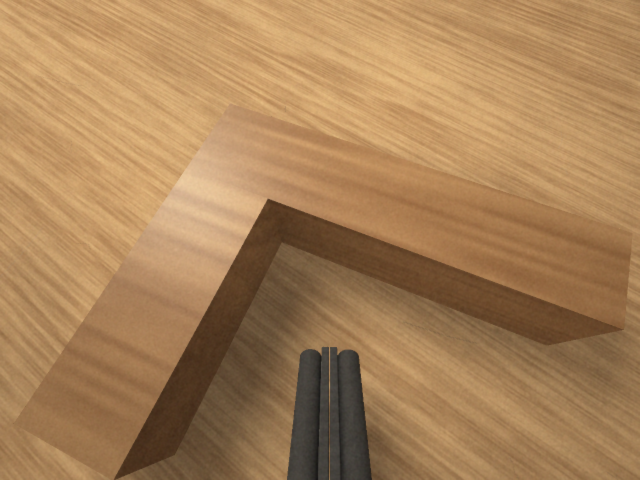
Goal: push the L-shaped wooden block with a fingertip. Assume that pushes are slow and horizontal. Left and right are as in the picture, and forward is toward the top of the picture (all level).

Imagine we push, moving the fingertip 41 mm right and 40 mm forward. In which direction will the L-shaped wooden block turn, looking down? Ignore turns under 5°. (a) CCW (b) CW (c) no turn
a

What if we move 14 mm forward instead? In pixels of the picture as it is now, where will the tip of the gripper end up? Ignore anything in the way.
[328, 322]
